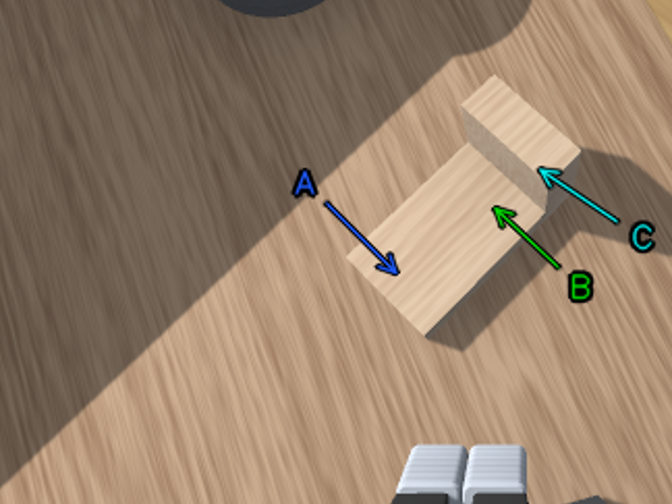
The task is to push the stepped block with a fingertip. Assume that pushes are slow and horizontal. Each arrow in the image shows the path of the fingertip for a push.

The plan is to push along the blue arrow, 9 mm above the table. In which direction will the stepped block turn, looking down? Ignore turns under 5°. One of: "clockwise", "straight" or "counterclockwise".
counterclockwise
